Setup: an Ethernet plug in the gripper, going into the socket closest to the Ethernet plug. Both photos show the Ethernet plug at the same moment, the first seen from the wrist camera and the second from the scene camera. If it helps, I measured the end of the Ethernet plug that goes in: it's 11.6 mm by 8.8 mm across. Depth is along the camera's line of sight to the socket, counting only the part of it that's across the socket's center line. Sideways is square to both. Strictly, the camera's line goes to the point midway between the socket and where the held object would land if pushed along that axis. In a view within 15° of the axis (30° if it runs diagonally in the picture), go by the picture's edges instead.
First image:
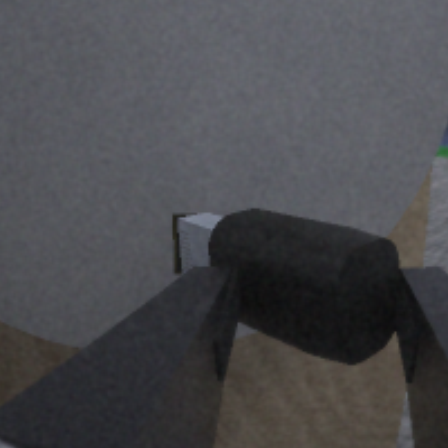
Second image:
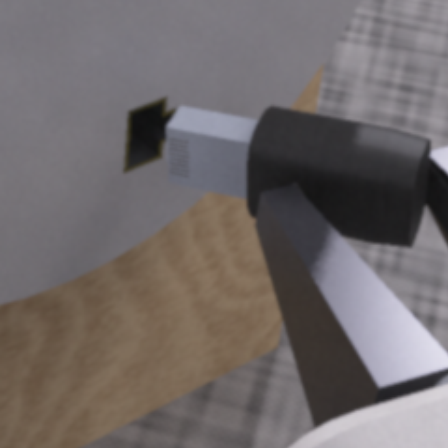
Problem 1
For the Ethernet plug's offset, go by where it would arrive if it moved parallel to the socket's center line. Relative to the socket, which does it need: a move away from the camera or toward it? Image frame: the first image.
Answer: away

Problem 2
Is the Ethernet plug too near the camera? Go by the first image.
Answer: Yes

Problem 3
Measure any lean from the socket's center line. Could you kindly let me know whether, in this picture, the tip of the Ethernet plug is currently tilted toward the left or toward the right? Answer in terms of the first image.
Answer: The tip is tilted toward the left.

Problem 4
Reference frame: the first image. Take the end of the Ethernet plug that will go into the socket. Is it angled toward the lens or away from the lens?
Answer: Away from the lens

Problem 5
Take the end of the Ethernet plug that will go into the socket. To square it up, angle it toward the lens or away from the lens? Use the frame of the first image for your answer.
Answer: Toward the lens
